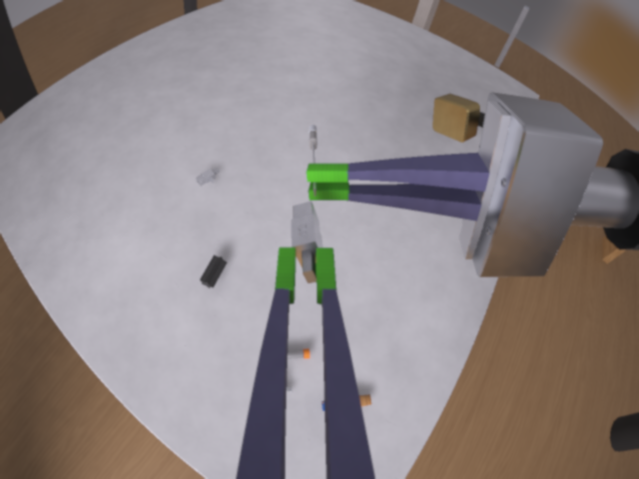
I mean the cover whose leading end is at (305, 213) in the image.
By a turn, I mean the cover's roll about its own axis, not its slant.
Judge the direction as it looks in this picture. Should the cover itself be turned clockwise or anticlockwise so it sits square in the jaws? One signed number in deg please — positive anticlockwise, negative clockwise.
-17
